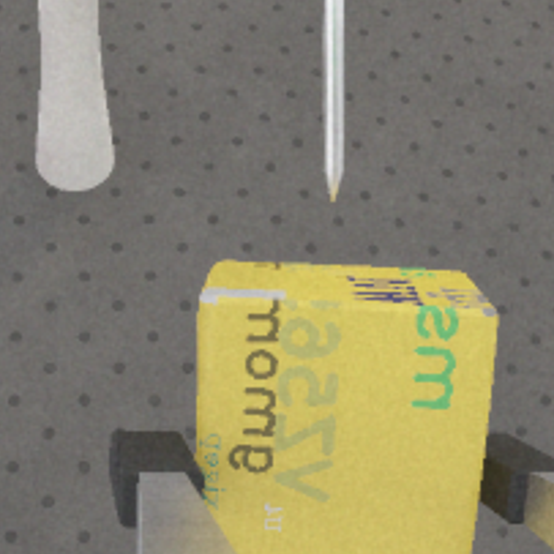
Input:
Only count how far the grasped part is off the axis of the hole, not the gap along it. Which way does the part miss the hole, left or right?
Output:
left

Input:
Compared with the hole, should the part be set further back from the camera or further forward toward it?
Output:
Further forward

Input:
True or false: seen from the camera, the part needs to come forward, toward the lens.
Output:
True

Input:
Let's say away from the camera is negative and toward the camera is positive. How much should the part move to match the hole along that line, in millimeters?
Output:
+7.9 mm
